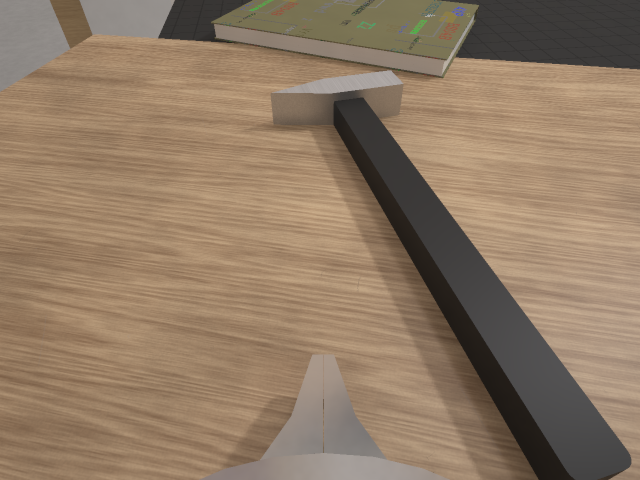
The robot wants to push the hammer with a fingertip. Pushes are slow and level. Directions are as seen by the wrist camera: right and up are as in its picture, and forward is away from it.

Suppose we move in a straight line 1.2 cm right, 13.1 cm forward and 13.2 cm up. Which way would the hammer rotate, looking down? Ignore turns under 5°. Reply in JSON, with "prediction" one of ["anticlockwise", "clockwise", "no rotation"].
{"prediction": "no rotation"}

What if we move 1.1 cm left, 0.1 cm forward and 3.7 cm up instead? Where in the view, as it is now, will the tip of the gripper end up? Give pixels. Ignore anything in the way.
(290, 256)

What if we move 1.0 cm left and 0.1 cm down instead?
(294, 368)

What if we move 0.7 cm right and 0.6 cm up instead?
(344, 348)
